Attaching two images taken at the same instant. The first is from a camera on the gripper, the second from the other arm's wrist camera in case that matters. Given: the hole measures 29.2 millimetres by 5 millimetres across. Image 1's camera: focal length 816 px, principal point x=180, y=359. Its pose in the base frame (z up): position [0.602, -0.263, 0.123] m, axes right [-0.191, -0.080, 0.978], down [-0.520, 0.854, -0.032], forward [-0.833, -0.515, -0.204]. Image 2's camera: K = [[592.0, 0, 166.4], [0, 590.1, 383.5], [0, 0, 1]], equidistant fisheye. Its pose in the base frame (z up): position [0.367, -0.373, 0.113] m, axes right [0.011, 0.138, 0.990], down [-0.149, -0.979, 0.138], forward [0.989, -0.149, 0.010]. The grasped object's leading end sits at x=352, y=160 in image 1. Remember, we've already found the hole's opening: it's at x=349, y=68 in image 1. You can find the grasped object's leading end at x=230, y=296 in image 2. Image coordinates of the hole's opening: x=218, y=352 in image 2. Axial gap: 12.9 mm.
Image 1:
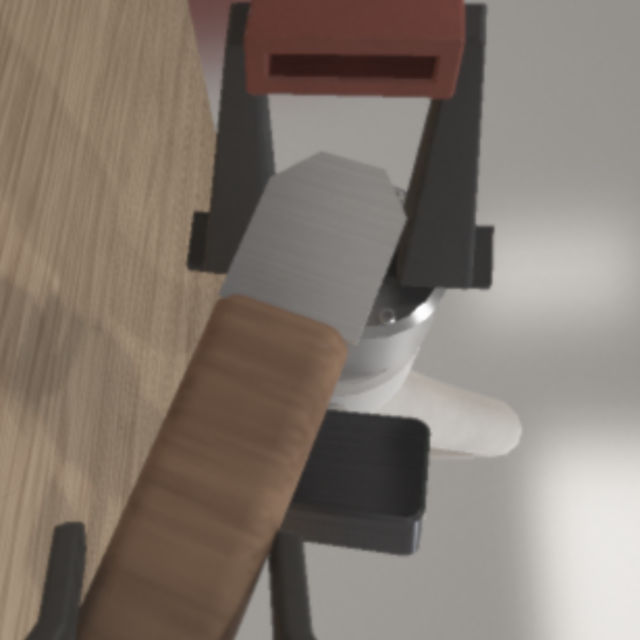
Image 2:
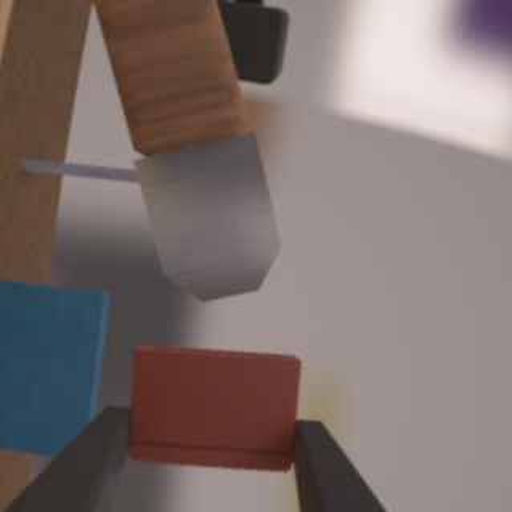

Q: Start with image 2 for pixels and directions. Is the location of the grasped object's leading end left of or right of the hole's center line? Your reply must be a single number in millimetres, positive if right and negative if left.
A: 2.0

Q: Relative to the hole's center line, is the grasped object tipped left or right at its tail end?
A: left

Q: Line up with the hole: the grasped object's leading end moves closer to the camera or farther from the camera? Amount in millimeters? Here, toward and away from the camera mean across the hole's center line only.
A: 9.5 mm farther

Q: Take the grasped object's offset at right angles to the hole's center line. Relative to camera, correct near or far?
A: Far

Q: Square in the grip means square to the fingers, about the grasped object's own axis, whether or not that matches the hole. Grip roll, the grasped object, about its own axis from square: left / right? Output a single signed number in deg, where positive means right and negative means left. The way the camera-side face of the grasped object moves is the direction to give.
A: 10

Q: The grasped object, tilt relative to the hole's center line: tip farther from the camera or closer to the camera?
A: farther
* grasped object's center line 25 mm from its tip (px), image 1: x=301, y=281
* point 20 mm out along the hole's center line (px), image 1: x=342, y=150
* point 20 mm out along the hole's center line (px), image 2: x=223, y=264
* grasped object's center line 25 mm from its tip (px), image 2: x=202, y=180
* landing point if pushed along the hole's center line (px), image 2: x=226, y=356
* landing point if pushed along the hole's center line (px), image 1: x=356, y=110

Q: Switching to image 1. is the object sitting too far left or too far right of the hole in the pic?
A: too far right

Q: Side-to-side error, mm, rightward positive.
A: 1.9 mm
